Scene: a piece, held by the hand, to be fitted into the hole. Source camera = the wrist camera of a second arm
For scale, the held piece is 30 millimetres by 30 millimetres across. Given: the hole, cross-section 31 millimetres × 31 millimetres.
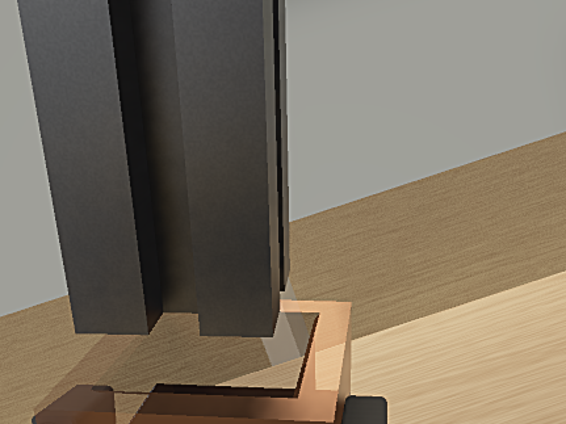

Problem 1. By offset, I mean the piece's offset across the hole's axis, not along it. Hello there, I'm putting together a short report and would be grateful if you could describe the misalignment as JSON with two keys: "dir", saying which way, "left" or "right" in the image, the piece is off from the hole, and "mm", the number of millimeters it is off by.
{"dir": "left", "mm": 3.2}
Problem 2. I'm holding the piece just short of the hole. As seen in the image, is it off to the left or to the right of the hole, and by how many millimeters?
To the left, 3.2 mm
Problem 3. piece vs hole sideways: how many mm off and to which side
3.2 mm, left
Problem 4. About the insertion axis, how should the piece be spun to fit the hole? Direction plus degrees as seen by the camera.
CW 4°
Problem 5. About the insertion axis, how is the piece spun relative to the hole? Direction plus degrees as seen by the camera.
CCW 4°
